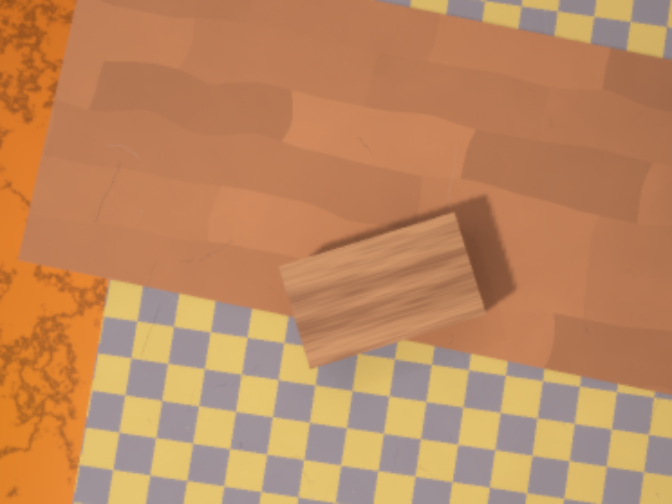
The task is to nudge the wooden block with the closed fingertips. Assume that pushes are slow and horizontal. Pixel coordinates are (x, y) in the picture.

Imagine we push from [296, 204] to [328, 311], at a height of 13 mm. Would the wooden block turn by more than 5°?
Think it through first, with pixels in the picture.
In the picture, it goes mostly down.
The center of mass is at [384, 291].
The push's line passes left of the center of mass.
Pushing down, left of the center of mass, turns it counterclockwise.
Answer: Yes
